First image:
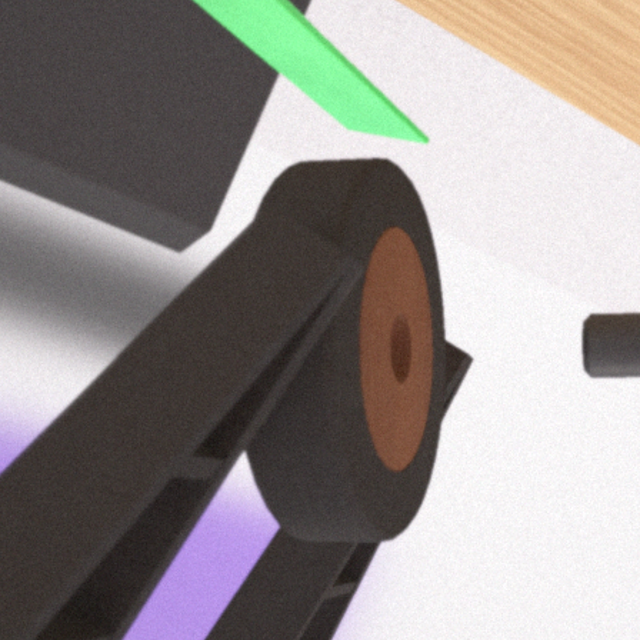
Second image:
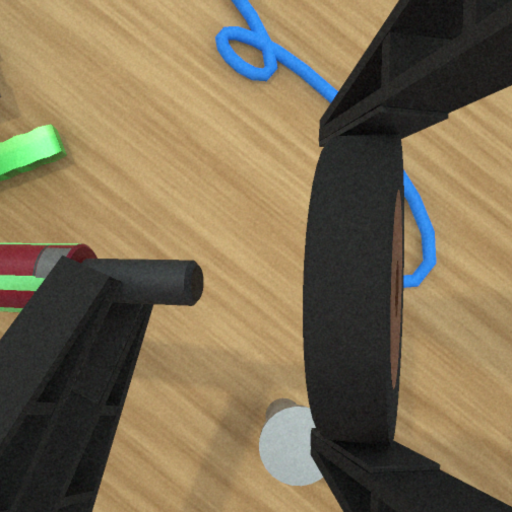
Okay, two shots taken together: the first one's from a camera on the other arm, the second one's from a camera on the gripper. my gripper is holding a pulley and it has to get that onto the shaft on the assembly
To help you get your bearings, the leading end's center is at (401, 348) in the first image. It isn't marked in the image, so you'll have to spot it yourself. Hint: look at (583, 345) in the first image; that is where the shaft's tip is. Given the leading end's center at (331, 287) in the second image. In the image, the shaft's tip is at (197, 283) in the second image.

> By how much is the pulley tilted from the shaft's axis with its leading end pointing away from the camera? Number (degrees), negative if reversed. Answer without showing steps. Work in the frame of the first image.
0
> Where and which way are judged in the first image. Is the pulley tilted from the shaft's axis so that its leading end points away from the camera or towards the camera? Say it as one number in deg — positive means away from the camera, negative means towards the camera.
0
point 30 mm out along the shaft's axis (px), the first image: (363, 349)
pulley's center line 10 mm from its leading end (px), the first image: (330, 349)
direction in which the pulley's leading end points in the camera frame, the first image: [0.99, -0.02, -0.13]
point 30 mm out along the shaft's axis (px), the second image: (362, 288)
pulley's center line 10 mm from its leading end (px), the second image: (391, 289)
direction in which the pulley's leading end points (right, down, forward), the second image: [-0.95, -0.02, 0.32]
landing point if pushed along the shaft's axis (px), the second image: (197, 283)
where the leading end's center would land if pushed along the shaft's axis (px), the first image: (583, 345)
